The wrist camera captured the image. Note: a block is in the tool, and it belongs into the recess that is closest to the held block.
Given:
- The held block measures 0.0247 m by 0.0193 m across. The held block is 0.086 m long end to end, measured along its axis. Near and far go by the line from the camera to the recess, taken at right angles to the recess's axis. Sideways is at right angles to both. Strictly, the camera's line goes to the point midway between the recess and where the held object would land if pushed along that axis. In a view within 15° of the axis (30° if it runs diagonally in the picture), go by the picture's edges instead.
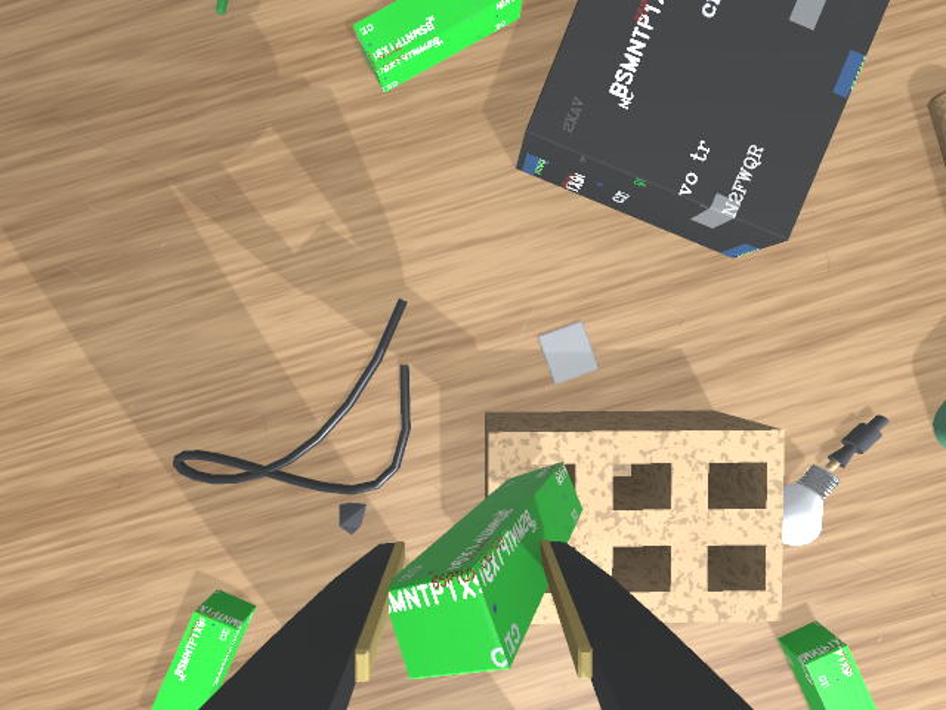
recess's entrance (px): (546, 487)
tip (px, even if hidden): (544, 492)
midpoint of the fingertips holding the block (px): (472, 550)
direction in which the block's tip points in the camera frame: [0.42, 0.00, 0.91]
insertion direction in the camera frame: [0.00, -0.03, 1.00]
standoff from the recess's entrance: 16.6 mm
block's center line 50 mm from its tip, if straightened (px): (578, 561)
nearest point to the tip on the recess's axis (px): (554, 502)
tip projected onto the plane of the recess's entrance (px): (537, 478)

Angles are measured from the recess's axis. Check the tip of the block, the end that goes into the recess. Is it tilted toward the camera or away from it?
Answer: Away from it

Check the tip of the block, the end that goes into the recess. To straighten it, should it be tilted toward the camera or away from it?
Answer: Toward the camera

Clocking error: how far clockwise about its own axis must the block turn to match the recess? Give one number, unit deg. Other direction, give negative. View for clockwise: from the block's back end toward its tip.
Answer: 23

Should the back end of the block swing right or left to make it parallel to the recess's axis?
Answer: right

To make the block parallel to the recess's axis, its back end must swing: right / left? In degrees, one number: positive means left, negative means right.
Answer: -21

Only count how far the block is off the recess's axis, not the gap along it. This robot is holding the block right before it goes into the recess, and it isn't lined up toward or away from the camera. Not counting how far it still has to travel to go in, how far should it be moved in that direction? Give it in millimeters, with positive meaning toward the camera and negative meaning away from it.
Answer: -5.2 mm

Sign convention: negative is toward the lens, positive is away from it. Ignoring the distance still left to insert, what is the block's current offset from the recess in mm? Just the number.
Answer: -5.2

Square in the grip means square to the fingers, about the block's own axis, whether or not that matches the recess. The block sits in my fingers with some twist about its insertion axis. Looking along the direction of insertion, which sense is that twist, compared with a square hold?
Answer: Counterclockwise

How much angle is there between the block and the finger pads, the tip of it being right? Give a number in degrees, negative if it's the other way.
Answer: 25
